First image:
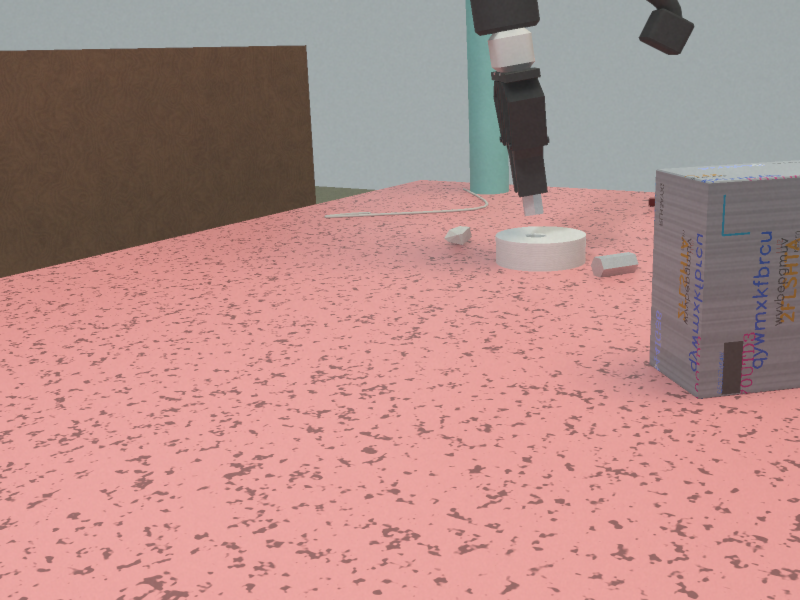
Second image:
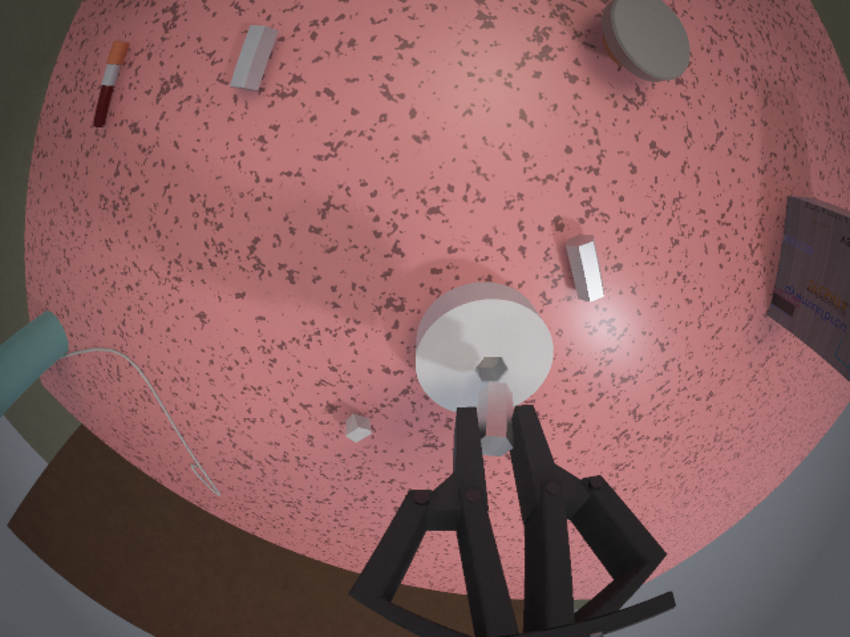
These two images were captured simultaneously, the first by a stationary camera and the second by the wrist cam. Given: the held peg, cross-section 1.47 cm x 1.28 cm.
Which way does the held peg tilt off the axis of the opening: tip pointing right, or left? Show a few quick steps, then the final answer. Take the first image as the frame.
Tip at (534, 214)
10 mm back along its center line: (532, 201)
If it were straight, that would be at (534, 201)
The difference has a component of 1.9 px left
At about 1.42 px/mm, that's 1.9 / 1.42 = 1.3 mm
Its rear end leans asin(1.3 / 10) = 7° that way, so its tip points right
So: right

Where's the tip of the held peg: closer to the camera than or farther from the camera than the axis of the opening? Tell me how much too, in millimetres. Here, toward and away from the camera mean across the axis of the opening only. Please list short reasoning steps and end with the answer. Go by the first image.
The first image: tip at (534, 214), opening at (536, 235)
The second image: tip at (495, 393), opening at (491, 370)
Let g be the gap along the axis, d the offset away from the first image's camera, and s the offset to the right in the first image
s ≈ -1.5 mm
In the first image it looks 14.5 mm out along the axis: 0.98 g + 0.19 d = 14.5
In the second image it looks -0.7 mm across the axis (right is positive): -0.89 d + 0.46 s = -0.7
Solving: g = 14.8 mm, d = 0.0 mm
So: 0.0 mm

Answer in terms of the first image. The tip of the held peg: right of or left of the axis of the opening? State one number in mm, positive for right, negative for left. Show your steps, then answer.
Tip at (534, 214), opening at (536, 235)
Gap along the axis ≈ 14.8 mm
Pushed straight in, it lands at (534, 235)
Its miss has a component of 2.1 px left
Scale that way ≈ 1.41 px/mm
Offset = 2.1 / 1.41 = 1.5 mm
So: -1.5

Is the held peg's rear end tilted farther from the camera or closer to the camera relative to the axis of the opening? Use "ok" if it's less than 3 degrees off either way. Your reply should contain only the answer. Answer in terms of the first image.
farther

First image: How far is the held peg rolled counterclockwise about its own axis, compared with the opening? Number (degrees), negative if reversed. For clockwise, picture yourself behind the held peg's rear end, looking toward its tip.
+1
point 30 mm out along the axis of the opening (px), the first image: (536, 193)
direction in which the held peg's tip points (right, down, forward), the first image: [0.15, 0.99, 0.08]
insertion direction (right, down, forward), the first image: [0.04, 0.97, 0.26]
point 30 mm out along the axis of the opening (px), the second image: (503, 414)
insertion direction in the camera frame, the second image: [0.00, -0.46, 0.89]
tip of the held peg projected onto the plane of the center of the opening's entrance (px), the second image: (490, 372)

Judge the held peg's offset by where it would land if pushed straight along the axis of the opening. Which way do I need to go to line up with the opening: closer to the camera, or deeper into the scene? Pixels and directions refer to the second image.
Closer to the camera.

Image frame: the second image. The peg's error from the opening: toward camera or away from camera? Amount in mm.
Away from camera, 1.3 mm.

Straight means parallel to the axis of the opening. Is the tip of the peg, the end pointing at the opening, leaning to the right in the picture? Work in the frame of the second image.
Yes

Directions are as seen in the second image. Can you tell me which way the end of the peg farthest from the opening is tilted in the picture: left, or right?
Left
